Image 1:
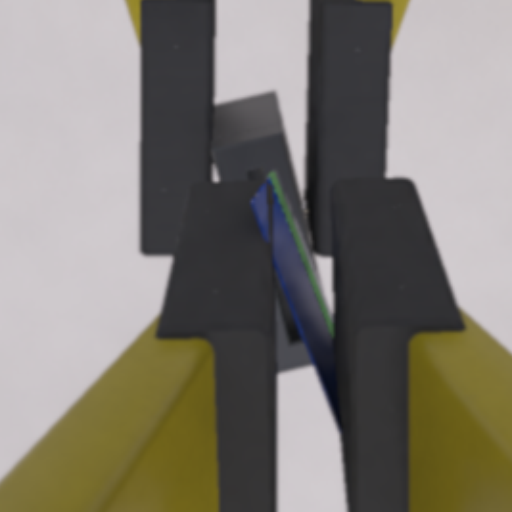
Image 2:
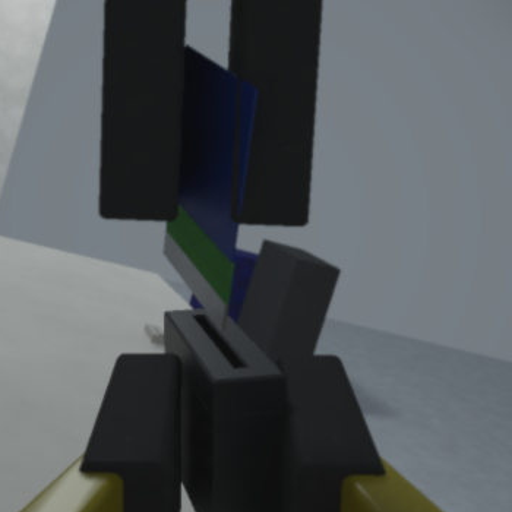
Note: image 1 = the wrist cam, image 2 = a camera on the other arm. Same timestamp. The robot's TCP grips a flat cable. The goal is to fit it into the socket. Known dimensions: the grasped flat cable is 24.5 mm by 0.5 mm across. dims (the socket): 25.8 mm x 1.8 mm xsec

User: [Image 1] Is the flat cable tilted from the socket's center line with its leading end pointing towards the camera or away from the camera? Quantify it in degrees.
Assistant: Away, 12.8°
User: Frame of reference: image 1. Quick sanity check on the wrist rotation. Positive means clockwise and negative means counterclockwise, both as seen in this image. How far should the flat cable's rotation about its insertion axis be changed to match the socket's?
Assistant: 8.3°
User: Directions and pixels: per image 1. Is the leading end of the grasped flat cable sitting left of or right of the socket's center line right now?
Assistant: Right
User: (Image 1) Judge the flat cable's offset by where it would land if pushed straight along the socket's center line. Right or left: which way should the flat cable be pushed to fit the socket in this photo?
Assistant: It should be pushed to the left.
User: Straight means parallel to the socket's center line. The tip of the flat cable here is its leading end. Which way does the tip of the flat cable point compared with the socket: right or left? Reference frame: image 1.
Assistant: Right
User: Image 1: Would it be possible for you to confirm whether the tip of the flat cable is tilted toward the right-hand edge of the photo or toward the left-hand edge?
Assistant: It is tilted toward the right-hand edge.
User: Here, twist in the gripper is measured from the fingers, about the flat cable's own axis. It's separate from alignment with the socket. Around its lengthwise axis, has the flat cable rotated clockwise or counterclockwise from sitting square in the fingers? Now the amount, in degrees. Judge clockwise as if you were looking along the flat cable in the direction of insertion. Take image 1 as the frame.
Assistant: Counterclockwise, 19.9°
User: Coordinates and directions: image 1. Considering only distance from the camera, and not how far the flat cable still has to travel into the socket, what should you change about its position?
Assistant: Move it farther from the camera
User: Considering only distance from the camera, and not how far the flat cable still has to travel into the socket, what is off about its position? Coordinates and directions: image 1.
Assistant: It is too close to the camera
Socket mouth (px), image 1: (275, 257)
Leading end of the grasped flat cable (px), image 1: (308, 257)
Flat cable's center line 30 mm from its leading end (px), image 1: (297, 311)
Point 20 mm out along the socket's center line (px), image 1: (282, 323)
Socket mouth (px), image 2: (218, 338)
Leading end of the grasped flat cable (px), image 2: (191, 288)
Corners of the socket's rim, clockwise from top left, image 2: (193, 315), (203, 314), (247, 366), (235, 367)
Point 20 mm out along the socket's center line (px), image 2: (218, 206)
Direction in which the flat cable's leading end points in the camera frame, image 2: [-0.12, 0.92, 0.37]
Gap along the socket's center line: 8.6 mm
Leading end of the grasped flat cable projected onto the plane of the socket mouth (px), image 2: (191, 346)
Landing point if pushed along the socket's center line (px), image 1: (304, 233)
